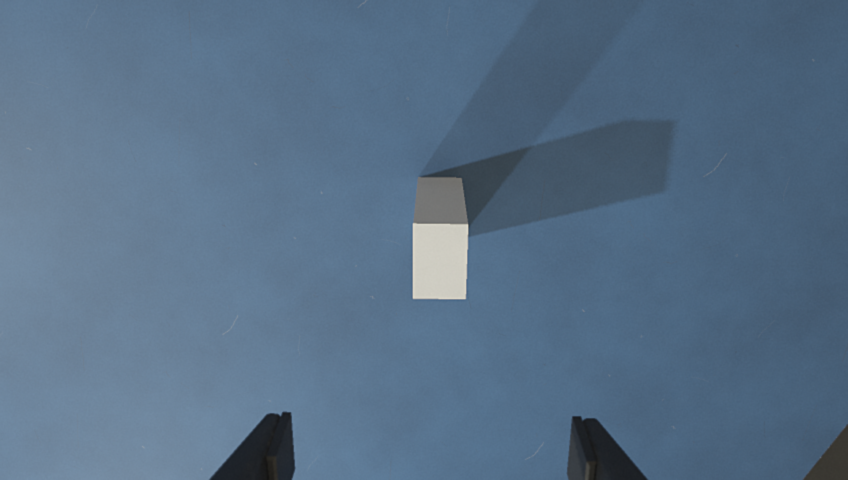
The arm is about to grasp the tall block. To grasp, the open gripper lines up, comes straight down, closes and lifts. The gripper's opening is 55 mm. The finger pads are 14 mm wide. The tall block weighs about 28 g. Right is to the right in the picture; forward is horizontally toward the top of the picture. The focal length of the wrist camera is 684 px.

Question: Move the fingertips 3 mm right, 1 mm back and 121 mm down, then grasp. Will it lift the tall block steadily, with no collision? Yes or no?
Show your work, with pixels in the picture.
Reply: Open fingertips: (365, 241) and (515, 243)
Their height above the table: 44 mm
Way in: clear.
The fingers overlap it by 19 mm from their tips.
Width at the pads: 17 mm
Once gripped, the pads press on it head-on.
Weight: about 28 g
Center of mass: (439, 232), 1 mm horizontally from the middle of where it's gripped
The pads can hold that.
Answer: Yes

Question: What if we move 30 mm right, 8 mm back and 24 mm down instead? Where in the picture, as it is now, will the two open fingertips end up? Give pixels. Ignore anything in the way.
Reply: (441, 405) and (674, 408)

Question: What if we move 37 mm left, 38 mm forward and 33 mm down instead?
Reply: (149, 210) and (389, 212)

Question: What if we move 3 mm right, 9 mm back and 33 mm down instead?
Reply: (333, 390) and (553, 393)

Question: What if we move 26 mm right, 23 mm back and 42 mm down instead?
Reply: (424, 417) and (629, 420)

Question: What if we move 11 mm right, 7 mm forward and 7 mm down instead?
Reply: (351, 392) and (619, 396)
